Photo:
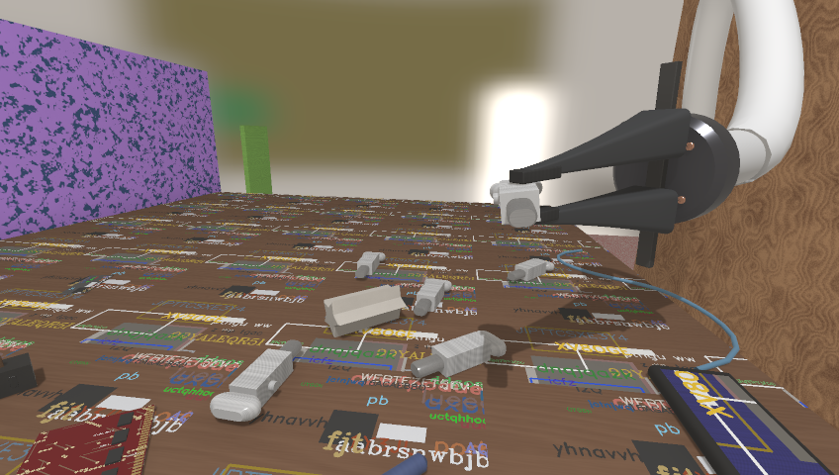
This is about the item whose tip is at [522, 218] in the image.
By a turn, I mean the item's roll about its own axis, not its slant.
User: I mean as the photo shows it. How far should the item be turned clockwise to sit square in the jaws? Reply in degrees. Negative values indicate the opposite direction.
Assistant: 5
